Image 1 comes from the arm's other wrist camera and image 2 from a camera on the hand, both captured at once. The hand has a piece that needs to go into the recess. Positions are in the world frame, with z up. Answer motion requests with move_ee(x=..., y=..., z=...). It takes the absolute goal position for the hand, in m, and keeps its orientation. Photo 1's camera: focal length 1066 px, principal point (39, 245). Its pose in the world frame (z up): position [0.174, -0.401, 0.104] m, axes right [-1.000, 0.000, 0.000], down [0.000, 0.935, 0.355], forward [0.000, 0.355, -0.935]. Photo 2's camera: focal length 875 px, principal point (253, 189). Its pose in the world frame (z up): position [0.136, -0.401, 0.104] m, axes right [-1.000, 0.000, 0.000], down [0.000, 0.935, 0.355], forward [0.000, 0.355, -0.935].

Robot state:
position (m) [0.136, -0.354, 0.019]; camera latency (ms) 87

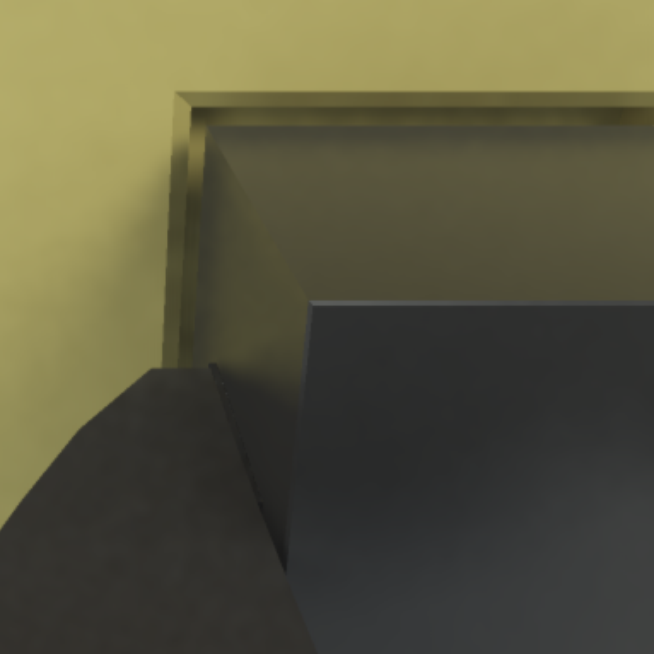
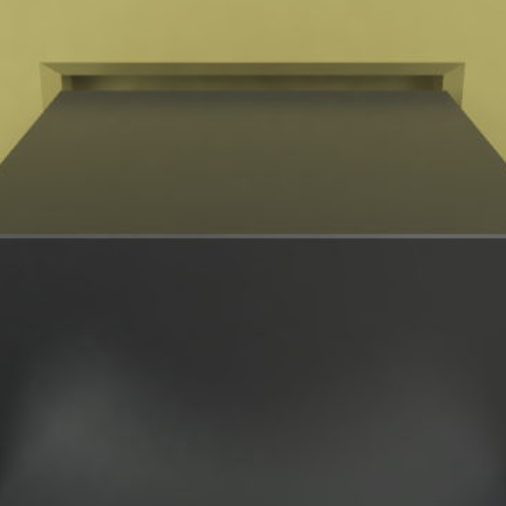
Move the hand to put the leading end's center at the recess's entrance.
move_ee(x=0.136, y=-0.354, z=0.017)
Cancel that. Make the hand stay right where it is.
move_ee(x=0.136, y=-0.354, z=0.019)
